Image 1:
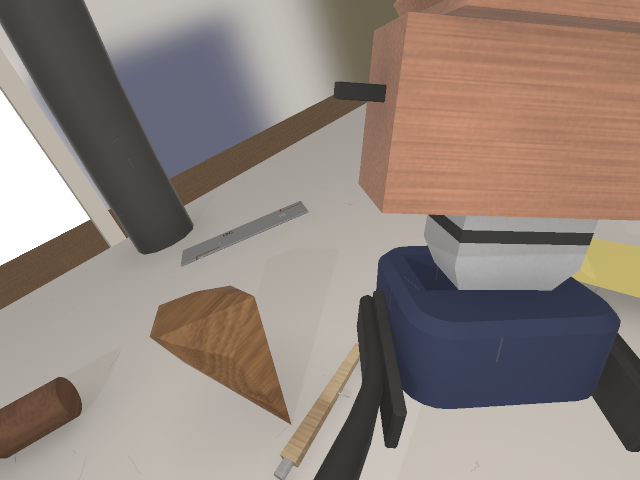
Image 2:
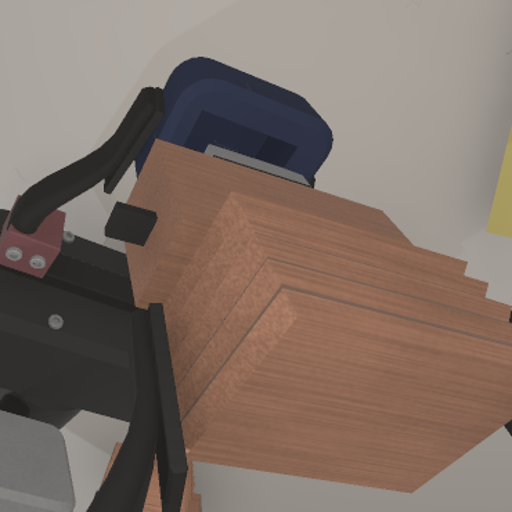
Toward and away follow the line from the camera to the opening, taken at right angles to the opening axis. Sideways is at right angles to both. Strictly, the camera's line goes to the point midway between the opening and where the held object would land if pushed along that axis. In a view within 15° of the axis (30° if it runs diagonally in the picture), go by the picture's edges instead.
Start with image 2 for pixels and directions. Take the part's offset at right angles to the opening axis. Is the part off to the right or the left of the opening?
It's off to the left.
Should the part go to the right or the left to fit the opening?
It should go to the right.
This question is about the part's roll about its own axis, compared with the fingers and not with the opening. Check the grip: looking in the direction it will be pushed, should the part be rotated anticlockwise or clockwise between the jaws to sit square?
It should be rotated anticlockwise between the jaws.
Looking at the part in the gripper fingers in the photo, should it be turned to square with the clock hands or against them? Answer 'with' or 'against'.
against
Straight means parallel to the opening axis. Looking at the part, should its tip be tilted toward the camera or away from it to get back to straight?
away
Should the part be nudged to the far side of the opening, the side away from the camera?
No
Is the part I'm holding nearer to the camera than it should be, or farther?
It's farther than it should be.
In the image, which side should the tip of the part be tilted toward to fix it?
Right
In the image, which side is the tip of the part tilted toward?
Left
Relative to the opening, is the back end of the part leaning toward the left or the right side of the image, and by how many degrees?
Toward the right side, 3 degrees
